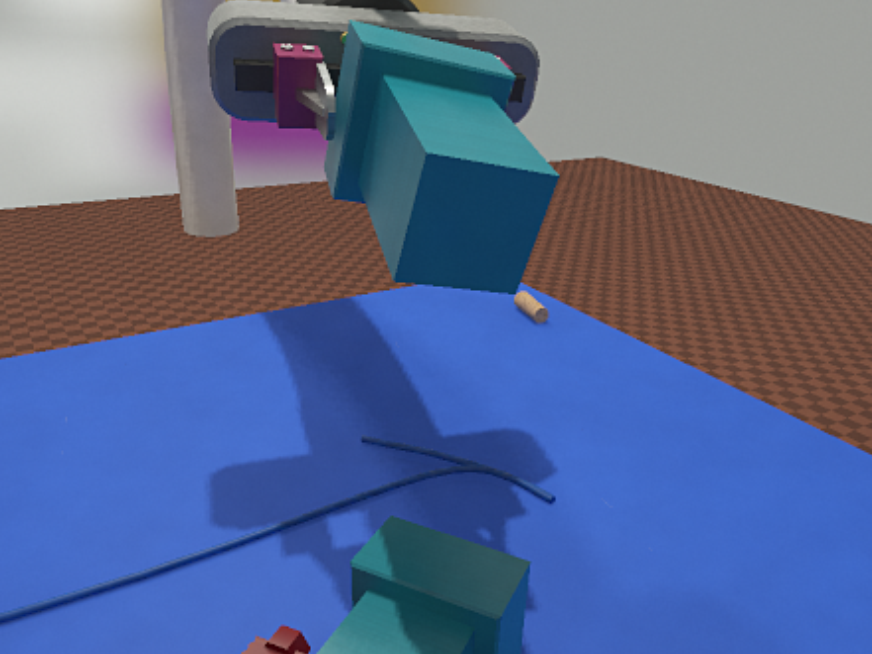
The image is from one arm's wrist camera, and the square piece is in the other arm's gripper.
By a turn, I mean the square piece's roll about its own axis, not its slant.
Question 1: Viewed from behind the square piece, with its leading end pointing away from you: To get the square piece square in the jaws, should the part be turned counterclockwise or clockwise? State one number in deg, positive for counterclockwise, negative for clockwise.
-8

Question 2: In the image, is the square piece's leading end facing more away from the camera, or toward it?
Toward
